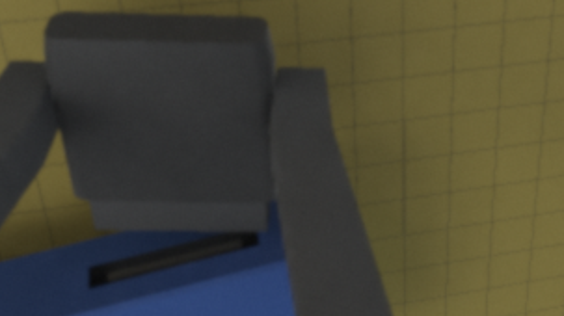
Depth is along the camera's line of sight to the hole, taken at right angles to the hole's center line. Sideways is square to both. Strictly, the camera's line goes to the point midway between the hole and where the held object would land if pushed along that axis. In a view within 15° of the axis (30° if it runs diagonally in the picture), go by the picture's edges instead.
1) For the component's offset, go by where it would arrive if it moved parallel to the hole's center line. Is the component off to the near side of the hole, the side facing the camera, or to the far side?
far
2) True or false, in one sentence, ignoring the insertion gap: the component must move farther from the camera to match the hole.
False, it must not move farther from the camera.
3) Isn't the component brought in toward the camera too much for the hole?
No
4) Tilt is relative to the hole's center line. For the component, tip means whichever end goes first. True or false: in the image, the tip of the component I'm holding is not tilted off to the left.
False
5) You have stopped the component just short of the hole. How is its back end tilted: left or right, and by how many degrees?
Right, 7.6°
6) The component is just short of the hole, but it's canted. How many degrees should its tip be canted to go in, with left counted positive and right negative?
-7.6°
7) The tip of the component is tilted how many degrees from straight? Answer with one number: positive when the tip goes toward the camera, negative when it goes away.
-5.8°
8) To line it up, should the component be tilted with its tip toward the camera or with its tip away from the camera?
Tilt it 5.8° with its tip toward the camera.
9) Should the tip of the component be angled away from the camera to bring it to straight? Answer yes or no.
no
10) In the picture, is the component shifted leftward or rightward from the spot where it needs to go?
It's shifted rightward.
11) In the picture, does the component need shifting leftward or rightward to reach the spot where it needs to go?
It needs shifting leftward.
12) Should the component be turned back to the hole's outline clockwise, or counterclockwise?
counterclockwise
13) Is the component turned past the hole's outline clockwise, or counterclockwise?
clockwise
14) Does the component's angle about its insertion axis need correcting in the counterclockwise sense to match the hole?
Yes.
